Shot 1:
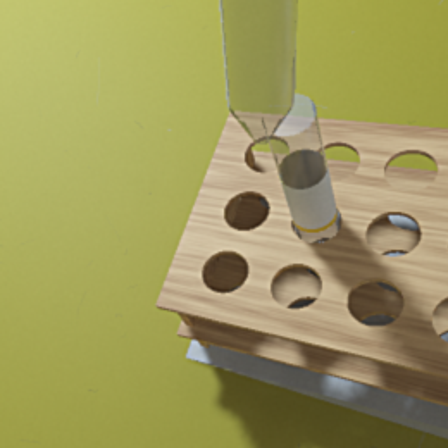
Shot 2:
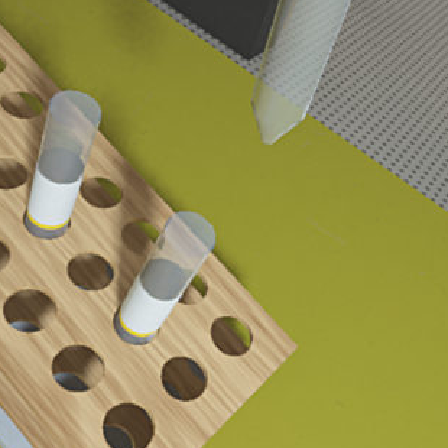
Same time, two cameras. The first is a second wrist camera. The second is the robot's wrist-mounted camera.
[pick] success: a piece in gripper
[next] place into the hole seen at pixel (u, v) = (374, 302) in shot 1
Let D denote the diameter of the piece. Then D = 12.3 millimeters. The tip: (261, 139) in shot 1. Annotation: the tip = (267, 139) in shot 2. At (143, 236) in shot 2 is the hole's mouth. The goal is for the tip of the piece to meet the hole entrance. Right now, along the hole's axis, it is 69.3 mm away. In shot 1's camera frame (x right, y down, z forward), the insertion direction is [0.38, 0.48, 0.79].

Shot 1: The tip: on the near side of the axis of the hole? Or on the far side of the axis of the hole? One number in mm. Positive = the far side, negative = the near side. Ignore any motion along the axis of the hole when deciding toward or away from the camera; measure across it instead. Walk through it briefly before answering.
Shot 1: tip at (261, 139), hole at (374, 302)
Shot 2: tip at (267, 139), hole at (143, 236)
Let g be the gap along the axis, d the offset away from shot 1's camera, and s the offset to the right in shot 1
s ≈ -15.5 mm
In shot 1 it looks 34.5 mm out along the axis: 0.41 g + 0.91 d + 0.08 s = 34.5
In shot 2 it looks 32.4 mm out along the axis: 0.57 g - 0.82 d + 0.01 s = 32.4
Solving: g = 68.9 mm, d = 8.2 mm
Answer: 8.2

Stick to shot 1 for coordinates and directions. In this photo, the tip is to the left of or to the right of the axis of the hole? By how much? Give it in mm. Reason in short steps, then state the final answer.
Tip at (261, 139), hole at (374, 302)
Gap along the axis ≈ 69.3 mm
Pushed straight in, it lands at (308, 286)
Its miss has a component of 60.6 px left
Scale that way ≈ 3.9 px/mm
Offset = 60.6 / 3.9 = 15.5 mm
Answer: Left, 15.5 mm

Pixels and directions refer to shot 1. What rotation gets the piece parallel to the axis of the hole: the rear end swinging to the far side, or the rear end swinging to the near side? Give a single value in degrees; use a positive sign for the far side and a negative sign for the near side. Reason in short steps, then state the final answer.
If it were straight, the piece would be seen about 38° from end-on
It's seen about 41° from end-on
Its rear end leans 41 - 38 = 3° to the far side, so its tip points to the near side
Answer: -3

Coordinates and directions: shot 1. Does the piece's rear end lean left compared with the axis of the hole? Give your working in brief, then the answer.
Tip at (261, 139)
30 mm back along its center line: (258, 19)
If it were straight, that would be at (227, 33)
The difference has a component of 33.3 px right
At about 6.24 px/mm, that's 33.3 / 6.24 = 5.3 mm
Its rear end leans asin(5.3 / 30) = 10° that way, so its tip points left
Answer: No
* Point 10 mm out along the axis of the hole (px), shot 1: (372, 285)
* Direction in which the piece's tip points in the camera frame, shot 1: [0.21, 0.55, 0.81]
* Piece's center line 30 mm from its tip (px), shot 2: (303, 34)
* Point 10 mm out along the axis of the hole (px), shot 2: (151, 220)
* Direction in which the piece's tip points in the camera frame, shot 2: [-0.22, 0.59, 0.78]
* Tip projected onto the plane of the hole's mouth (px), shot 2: (178, 277)
